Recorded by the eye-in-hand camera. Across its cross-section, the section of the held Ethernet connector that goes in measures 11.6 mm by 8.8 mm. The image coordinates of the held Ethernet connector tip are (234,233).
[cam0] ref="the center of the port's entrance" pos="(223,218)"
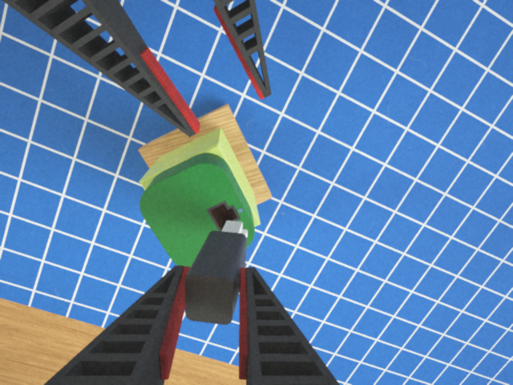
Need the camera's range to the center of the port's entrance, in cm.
14.3 cm
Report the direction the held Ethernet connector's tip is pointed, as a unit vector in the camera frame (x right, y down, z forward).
[0.10, -0.32, 0.94]
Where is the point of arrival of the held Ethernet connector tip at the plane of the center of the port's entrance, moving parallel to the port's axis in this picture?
(233,224)
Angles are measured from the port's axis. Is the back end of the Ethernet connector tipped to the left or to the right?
left
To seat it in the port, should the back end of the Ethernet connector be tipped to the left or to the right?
right
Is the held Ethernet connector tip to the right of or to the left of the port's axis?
Right
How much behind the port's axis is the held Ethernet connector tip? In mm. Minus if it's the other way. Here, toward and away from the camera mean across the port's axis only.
3.0
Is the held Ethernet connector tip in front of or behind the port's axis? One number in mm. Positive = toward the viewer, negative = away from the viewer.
-3.0
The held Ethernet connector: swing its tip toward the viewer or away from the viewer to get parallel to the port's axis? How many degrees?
1° toward
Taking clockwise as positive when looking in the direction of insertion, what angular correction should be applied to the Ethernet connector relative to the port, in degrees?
-28°
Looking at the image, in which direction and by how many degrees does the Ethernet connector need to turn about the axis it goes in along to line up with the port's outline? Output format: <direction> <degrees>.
counterclockwise 28
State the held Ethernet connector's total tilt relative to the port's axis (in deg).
11
